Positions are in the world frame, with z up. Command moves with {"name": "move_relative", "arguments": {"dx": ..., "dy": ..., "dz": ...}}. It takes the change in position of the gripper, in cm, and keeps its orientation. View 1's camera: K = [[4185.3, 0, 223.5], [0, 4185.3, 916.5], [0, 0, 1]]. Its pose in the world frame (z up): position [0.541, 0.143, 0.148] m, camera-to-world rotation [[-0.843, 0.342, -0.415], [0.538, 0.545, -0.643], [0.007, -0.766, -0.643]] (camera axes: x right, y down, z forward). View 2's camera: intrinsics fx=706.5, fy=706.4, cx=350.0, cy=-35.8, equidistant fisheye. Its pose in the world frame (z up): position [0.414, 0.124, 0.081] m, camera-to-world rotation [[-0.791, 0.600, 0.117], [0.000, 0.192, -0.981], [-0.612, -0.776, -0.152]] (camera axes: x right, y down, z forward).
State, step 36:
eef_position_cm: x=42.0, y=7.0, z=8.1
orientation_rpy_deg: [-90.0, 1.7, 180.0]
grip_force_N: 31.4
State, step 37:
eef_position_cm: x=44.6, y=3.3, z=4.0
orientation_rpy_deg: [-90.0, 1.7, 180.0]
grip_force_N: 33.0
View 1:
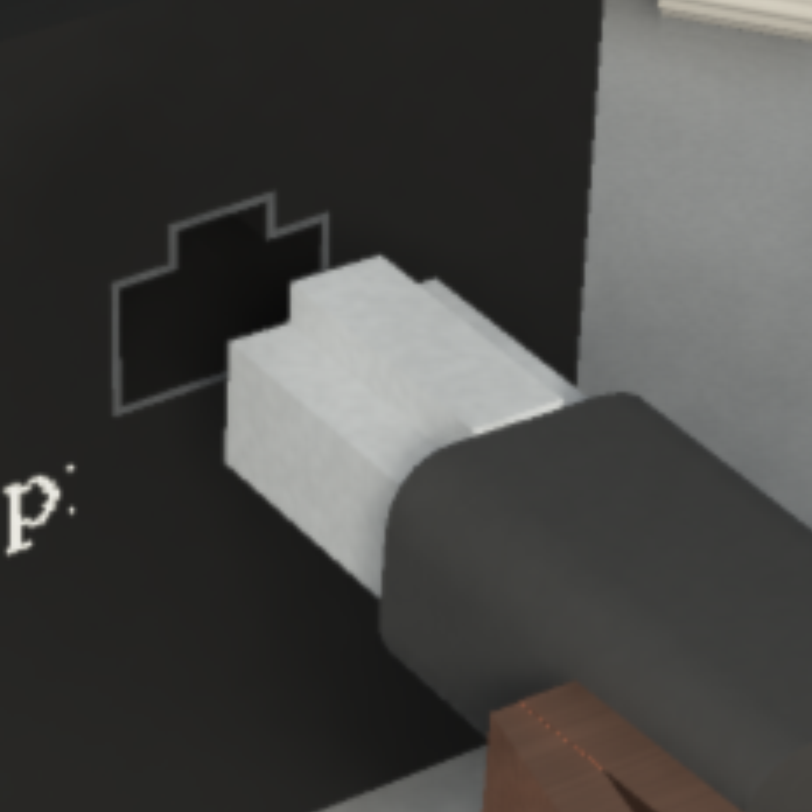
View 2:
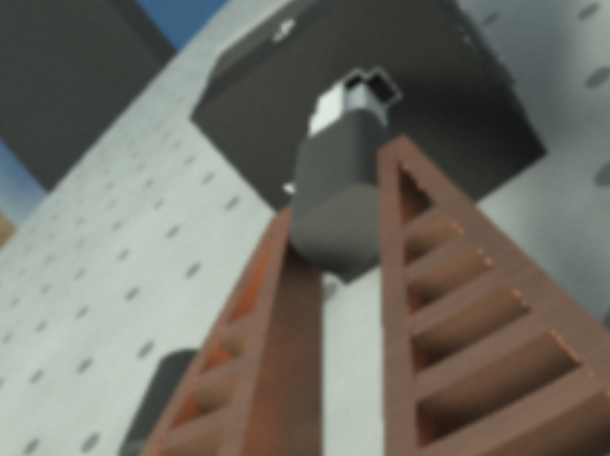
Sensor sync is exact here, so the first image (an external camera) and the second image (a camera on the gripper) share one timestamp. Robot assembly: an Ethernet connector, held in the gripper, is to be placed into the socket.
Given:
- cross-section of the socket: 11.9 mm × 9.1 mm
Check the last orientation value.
[-90.0, 1.7, 180.0]
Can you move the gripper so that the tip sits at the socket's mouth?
{"name": "move_relative", "arguments": {"dx": -0.1, "dy": -1.2, "dz": -0.4}}
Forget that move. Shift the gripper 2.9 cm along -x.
{"name": "move_relative", "arguments": {"dx": -2.9, "dy": 0.0, "dz": 0.0}}
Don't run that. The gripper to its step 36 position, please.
{"name": "move_relative", "arguments": {"dx": -2.6, "dy": 3.7, "dz": 4.1}}
